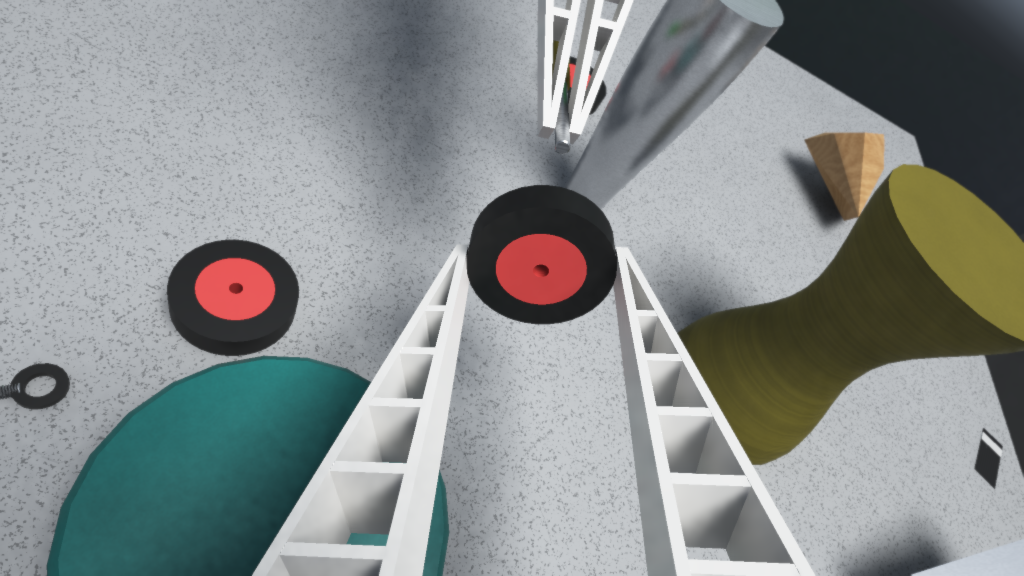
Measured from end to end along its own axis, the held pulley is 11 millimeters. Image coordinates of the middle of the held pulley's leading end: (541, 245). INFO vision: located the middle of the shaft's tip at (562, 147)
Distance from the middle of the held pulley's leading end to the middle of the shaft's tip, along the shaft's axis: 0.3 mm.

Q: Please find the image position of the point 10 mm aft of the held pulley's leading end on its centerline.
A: (541, 268)
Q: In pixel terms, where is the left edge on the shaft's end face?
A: (554, 148)
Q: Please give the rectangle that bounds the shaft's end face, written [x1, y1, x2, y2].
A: [554, 140, 570, 154]
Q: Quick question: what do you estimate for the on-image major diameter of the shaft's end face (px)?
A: 16 px
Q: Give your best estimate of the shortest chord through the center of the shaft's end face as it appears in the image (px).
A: 14 px
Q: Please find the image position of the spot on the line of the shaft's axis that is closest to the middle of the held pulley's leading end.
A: (562, 148)
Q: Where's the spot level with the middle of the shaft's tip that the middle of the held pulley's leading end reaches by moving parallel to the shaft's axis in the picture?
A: (541, 244)
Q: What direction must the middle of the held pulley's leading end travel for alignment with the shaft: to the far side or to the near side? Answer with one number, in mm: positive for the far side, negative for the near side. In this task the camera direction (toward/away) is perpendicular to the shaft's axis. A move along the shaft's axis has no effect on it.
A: -29.3
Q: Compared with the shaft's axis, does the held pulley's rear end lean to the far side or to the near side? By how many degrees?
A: 0 deg
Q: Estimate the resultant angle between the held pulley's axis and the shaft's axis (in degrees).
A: 1 deg
